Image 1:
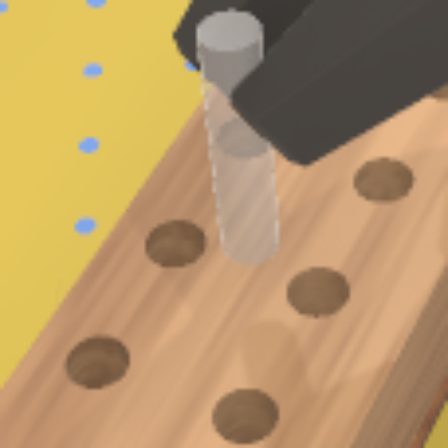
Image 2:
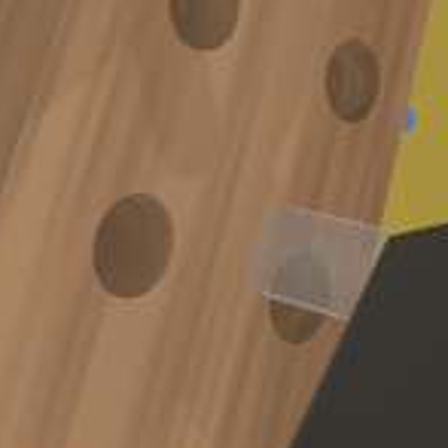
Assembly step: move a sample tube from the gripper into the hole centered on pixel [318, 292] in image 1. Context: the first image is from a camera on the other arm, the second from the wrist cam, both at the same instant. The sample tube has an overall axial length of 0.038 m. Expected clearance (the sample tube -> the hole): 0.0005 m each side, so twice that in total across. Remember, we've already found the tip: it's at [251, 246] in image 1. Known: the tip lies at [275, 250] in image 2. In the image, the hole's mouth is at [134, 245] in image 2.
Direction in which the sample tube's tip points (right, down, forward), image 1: [0.02, 0.68, 0.73]

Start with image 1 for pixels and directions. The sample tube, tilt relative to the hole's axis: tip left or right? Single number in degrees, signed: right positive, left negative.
-1.3

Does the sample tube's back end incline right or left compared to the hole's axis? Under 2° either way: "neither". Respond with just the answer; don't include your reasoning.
neither
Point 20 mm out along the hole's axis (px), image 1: [309, 200]
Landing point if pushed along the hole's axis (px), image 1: [256, 284]
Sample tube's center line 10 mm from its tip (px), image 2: [357, 271]

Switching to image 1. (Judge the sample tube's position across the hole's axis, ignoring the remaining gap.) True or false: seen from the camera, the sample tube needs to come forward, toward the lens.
True

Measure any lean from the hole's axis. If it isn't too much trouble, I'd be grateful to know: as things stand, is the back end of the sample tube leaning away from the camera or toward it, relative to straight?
Away

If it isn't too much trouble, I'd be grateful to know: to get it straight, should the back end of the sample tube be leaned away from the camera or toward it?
Toward
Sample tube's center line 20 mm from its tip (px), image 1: [239, 138]
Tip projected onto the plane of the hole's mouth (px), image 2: [209, 242]
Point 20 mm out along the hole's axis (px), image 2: [297, 265]
